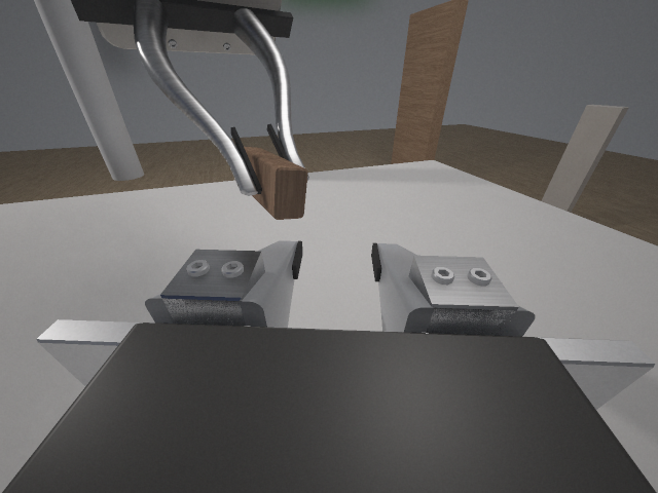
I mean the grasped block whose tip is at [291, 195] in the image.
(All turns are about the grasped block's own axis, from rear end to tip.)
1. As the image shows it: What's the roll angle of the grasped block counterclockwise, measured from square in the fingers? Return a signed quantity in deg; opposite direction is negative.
-10
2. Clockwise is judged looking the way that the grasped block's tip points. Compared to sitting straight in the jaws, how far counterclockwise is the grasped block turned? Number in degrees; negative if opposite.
+10
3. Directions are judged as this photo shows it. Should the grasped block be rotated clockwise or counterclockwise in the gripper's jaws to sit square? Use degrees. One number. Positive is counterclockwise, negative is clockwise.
+10
